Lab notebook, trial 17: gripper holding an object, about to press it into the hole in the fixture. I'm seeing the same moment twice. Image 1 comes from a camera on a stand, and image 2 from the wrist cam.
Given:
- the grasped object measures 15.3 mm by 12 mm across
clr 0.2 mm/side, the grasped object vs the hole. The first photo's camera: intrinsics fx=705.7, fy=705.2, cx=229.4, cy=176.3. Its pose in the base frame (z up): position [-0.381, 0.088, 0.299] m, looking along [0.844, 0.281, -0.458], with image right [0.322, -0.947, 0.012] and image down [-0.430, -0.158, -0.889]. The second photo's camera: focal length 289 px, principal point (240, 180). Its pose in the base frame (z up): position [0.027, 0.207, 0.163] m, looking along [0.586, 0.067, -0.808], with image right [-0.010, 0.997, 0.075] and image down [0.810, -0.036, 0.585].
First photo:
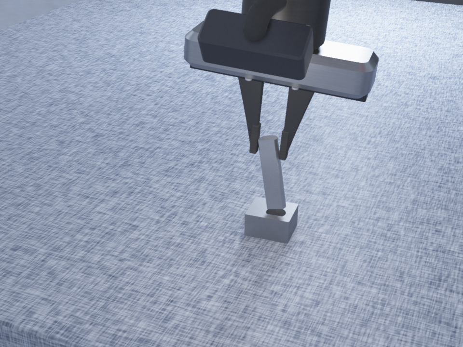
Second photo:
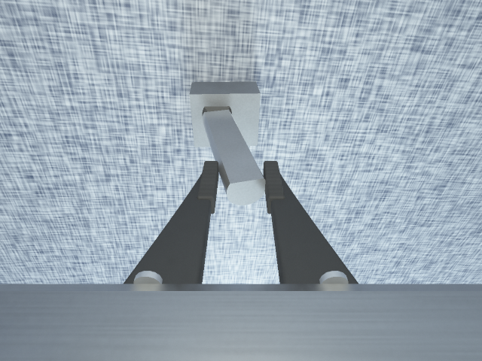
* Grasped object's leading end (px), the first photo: (276, 206)
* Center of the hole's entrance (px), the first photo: (275, 212)
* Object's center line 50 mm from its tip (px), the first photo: (268, 146)
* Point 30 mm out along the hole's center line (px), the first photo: (277, 178)
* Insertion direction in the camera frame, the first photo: [-0.01, 0.89, 0.46]
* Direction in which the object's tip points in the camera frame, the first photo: [0.14, 0.93, 0.34]
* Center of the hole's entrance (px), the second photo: (217, 114)
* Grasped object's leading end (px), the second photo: (216, 118)
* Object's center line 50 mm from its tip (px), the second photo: (242, 178)
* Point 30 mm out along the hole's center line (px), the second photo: (217, 141)
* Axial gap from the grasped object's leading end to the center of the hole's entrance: 5.1 mm
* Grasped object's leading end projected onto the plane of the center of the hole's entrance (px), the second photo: (216, 114)
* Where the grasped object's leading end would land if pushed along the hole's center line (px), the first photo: (276, 212)
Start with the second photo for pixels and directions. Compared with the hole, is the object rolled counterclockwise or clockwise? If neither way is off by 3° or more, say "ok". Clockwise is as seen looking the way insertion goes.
ok
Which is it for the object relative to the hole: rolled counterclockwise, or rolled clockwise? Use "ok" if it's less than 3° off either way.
ok
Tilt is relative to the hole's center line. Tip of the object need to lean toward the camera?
No
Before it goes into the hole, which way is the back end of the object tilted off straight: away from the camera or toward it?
The back end is tilted 4° away from the camera.
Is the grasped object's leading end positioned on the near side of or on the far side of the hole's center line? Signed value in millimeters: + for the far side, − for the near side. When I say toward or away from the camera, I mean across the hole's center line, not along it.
0.0
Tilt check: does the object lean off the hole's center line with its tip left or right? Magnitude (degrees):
Left, 11°
